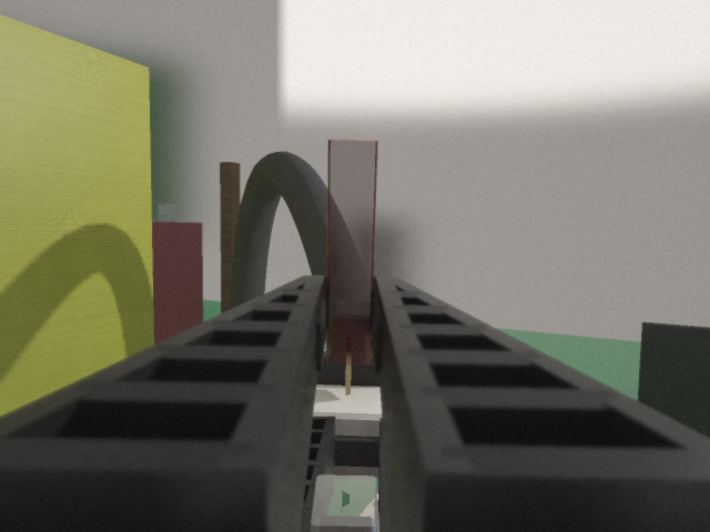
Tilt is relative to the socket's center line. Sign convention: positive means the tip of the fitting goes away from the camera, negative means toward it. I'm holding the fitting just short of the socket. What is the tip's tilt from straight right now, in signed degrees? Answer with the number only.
8
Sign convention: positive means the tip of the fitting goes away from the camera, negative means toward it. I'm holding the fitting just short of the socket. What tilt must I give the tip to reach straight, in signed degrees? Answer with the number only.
-8
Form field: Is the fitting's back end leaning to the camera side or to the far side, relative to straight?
The back end leans 8° to the camera side.
